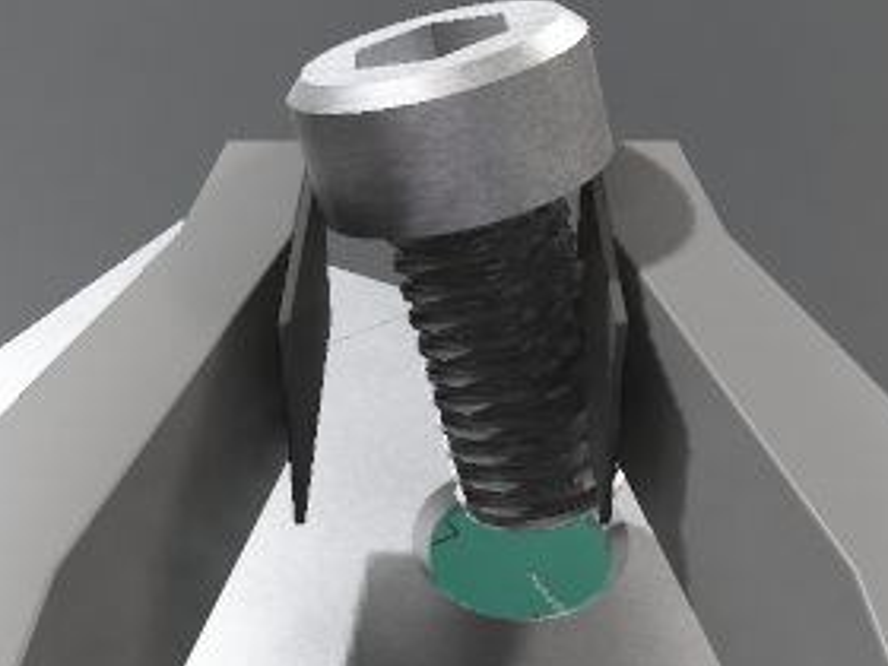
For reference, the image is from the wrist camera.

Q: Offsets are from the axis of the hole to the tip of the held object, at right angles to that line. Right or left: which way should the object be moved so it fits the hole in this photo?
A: left
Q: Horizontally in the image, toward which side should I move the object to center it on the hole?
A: The left.
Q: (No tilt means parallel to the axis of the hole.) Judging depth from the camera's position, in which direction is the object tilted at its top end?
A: Away from the camera's position
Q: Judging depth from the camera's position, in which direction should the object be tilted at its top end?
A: Toward the camera's position
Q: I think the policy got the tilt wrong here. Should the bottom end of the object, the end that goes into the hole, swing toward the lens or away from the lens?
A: away
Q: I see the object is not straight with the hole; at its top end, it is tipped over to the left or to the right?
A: It is tipped to the left.
